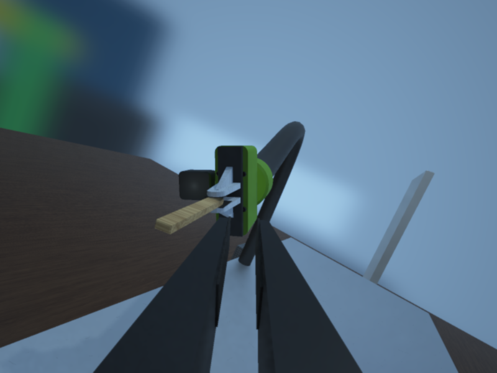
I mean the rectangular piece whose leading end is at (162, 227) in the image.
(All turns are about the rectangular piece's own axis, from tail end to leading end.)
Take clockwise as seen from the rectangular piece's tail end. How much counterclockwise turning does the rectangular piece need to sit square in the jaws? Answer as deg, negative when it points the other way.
-16

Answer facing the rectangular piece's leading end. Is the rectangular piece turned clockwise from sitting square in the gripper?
Yes
